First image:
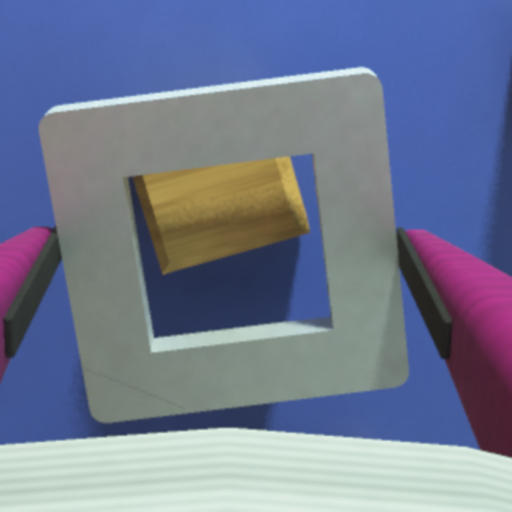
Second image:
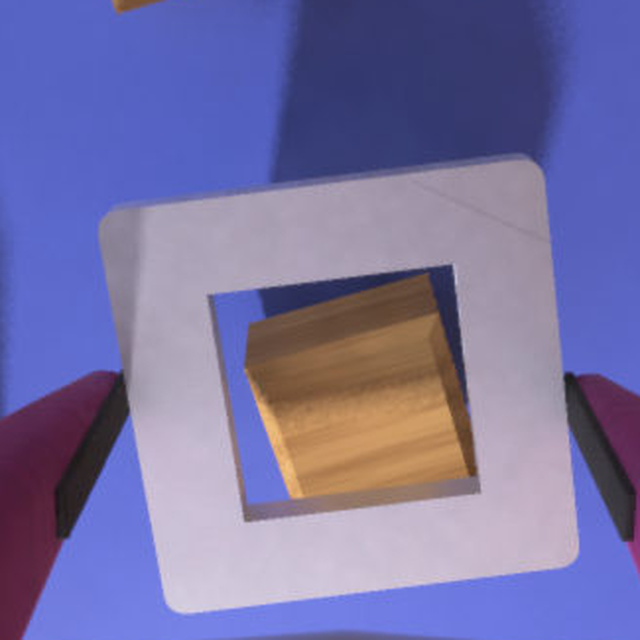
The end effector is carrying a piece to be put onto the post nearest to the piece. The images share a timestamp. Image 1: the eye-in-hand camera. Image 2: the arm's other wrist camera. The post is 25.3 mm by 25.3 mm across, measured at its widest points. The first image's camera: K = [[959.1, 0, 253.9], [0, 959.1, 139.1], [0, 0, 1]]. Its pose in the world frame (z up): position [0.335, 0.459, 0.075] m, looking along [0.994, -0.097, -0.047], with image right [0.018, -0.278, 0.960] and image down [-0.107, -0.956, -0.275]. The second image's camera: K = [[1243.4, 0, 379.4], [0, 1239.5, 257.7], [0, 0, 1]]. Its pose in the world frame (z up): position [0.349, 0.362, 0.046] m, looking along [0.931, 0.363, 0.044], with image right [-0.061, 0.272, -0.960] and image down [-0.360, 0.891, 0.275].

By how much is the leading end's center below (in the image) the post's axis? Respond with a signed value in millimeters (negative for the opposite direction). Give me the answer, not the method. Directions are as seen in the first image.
9.1

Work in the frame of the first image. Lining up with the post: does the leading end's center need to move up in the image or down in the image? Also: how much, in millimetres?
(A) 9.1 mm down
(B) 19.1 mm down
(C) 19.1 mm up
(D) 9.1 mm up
D

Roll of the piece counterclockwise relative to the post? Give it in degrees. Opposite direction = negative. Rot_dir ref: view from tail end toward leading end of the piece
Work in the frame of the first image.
-9

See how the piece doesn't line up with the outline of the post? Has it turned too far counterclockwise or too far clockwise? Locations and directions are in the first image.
clockwise

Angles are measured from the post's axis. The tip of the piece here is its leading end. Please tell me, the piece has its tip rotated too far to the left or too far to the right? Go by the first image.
Too far to the left.

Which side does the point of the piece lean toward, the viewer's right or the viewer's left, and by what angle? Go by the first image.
The viewer's left, 2°

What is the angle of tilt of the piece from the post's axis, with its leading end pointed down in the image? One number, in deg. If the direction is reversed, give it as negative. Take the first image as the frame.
-6

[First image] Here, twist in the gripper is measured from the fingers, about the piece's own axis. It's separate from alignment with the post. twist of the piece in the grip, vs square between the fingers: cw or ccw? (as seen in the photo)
ccw

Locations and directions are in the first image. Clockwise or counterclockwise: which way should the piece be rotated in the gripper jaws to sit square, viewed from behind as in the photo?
Clockwise

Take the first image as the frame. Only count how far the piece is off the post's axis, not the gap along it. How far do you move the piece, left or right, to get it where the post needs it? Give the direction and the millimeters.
2.8 mm left

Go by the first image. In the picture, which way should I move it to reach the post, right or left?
left

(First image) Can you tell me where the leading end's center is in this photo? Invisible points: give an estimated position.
(230, 243)

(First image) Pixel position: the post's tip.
(213, 182)

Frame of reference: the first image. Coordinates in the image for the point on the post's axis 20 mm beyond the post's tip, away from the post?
(205, 207)

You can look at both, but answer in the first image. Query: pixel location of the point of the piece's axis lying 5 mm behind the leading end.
(230, 255)

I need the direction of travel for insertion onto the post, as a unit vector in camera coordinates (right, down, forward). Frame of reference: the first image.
[0.01, -0.13, 0.99]

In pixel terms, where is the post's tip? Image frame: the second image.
(369, 433)

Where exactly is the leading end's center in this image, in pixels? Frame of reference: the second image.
(347, 381)

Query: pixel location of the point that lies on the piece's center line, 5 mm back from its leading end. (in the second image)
(347, 396)

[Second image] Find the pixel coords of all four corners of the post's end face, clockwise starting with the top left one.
(263, 384), (427, 337), (470, 481), (313, 524)

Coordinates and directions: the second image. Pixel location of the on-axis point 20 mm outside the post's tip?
(377, 517)

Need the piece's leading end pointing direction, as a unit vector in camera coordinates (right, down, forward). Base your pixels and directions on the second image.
[-0.02, -0.24, 0.97]

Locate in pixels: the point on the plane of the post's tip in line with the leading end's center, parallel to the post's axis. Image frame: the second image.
(346, 368)

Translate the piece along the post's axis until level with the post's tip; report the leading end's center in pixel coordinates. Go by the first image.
(231, 238)
